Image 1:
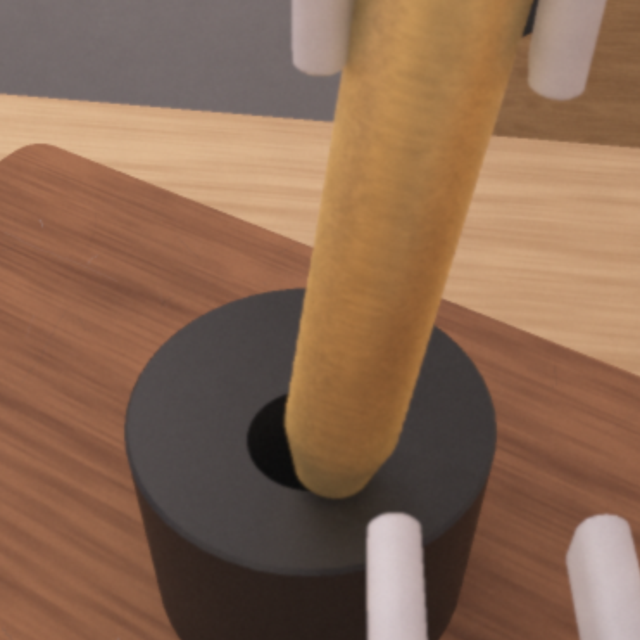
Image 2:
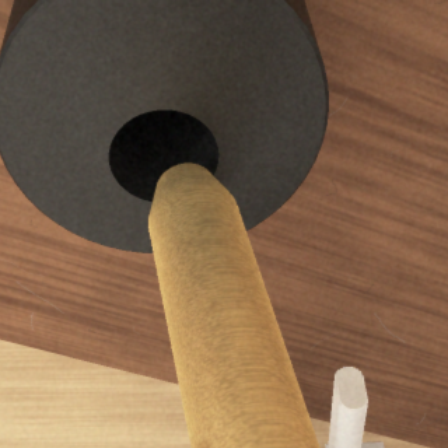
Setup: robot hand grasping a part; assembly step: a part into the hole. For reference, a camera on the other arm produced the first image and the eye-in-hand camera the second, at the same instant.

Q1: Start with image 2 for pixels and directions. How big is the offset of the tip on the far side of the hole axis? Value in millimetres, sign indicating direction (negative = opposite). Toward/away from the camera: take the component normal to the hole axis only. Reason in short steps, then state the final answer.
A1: Image 2: tip at (185, 188), hole at (163, 158)
Image 1: tip at (332, 467), hole at (311, 438)
Let g be the gap along the axis, d the offset away from image 2's camera, and s the offset to the right in image 2
s ≈ 5.0 mm
In image 2 it looks 7.3 mm out along the axis: 0.57 g + 0.82 d - 0.02 s = 7.3
In image 1 it looks -5.8 mm out along the axis: 0.63 g - 0.78 d - 0.08 s = -5.8
Solving: g = 1.4 mm, d = 8.1 mm
So: 8.1

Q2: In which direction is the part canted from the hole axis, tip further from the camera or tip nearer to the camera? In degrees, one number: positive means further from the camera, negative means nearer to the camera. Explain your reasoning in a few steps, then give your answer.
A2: Tip at (185, 188)
50 mm back along its center line: (223, 331)
If it were straight, that would be at (192, 341)
The difference has a component of 7.3 px nearer to the camera
At about 3.3 px/mm, that's 7.3 / 3.3 = 2.2 mm
Its tail end leans asin(2.2 / 50) = 3° that way, so its tip points further from the camera
So: 3

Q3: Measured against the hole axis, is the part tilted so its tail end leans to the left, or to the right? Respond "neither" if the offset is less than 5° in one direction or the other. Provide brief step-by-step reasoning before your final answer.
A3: Tip at (185, 188)
50 mm back along its center line: (223, 331)
If it were straight, that would be at (192, 341)
The difference has a component of 30.6 px to the right
At about 5.0 px/mm, that's 30.6 / 5.0 = 6.1 mm
Its tail end leans asin(6.1 / 50) = 7° that way, so its tip points to the left
So: Right

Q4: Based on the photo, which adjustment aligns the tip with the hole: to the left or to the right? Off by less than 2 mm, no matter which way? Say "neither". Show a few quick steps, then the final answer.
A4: Tip at (185, 188), hole at (163, 158)
Gap along the axis ≈ 1.4 mm
Pushed straight in, it lands at (185, 185)
Its miss has a component of 20.5 px to the right
Scale that way ≈ 4.11 px/mm
Offset = 20.5 / 4.11 = 5.0 mm
So: Left
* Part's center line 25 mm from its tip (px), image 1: (352, 379)
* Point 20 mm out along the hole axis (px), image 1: (311, 371)
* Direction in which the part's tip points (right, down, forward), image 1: [-0.15, 0.69, 0.70]
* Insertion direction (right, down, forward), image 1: [-0.03, 0.68, 0.74]
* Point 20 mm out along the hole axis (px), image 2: (164, 212)
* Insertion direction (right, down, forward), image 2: [0.01, -0.75, 0.66]
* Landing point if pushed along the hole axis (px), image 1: (332, 472)
